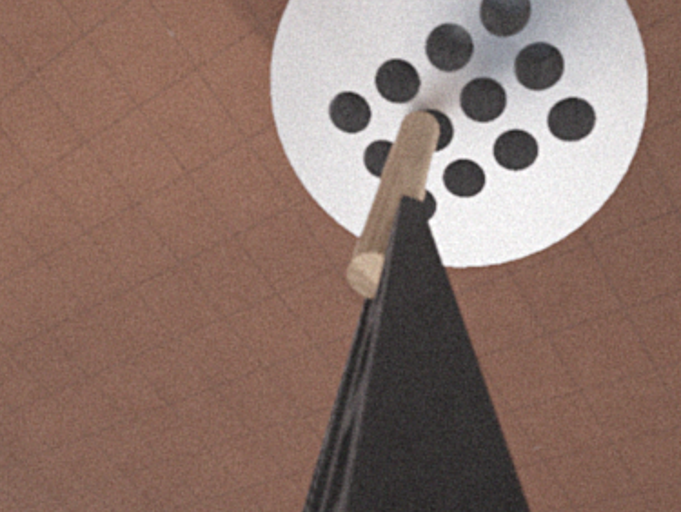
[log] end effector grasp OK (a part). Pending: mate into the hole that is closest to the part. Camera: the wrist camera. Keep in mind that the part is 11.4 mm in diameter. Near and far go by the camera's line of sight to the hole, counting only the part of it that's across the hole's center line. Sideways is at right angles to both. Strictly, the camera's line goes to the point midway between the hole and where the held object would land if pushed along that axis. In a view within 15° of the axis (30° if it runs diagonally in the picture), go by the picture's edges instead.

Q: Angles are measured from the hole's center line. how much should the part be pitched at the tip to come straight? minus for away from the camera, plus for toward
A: -4°
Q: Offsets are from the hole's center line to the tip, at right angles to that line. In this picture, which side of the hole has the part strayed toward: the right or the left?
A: It has strayed toward the left.
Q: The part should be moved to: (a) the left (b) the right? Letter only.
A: b
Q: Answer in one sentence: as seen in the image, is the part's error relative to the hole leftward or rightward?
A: Its error is leftward.
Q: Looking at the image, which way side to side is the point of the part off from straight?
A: Left
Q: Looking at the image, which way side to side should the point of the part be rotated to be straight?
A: Right
